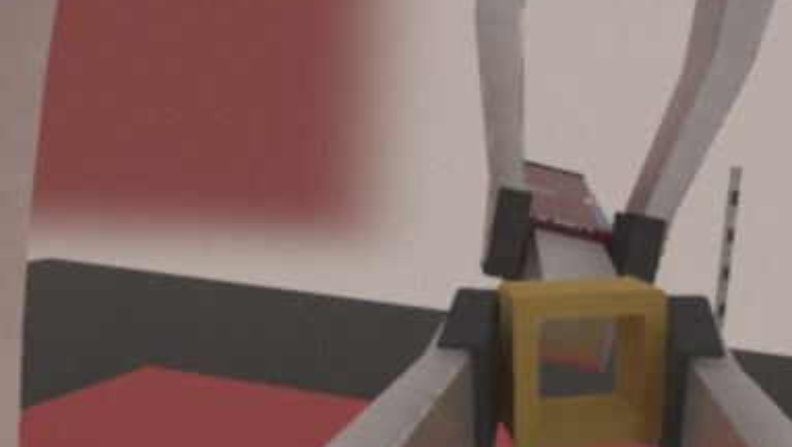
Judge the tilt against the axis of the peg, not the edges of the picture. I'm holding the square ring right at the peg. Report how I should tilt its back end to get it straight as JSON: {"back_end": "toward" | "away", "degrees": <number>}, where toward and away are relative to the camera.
{"back_end": "away", "degrees": 7}
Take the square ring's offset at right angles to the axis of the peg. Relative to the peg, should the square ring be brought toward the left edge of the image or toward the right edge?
It should be brought toward the right edge.
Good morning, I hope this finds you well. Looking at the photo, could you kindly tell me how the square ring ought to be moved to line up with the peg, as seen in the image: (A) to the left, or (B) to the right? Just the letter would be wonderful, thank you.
B
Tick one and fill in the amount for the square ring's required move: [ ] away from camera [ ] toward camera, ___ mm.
Away from camera, 1.1 mm
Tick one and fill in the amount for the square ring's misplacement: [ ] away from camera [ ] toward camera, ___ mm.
Toward camera, 1.1 mm
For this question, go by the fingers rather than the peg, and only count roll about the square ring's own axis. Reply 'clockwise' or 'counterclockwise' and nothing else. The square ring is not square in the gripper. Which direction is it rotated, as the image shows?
counterclockwise
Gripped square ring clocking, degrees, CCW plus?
+2°
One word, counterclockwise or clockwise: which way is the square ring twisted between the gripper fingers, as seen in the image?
counterclockwise
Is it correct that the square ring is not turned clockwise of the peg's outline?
Yes
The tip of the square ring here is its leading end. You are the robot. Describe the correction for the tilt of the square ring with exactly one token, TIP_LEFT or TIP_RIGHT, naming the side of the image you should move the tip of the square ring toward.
TIP_RIGHT
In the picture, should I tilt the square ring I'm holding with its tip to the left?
No
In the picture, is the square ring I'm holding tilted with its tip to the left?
Yes
